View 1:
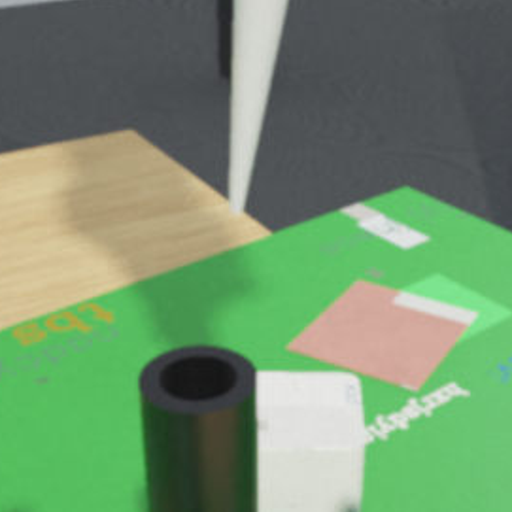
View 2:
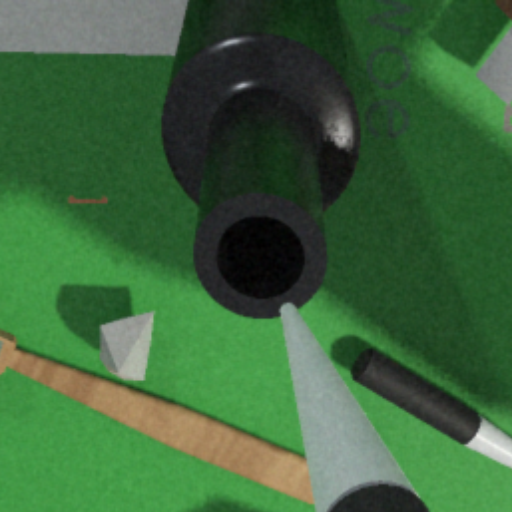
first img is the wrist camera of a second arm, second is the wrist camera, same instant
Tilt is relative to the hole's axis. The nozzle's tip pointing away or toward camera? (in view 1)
away

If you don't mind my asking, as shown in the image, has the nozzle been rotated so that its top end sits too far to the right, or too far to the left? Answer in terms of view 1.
Its top end sits 7° too far to the right.

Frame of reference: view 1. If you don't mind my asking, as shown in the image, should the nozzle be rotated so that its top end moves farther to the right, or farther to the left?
Its top end should move 7° farther to the left.

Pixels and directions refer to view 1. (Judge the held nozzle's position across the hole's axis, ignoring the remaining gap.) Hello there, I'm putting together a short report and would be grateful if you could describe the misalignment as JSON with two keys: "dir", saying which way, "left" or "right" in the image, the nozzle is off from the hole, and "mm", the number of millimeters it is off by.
{"dir": "right", "mm": 6.4}
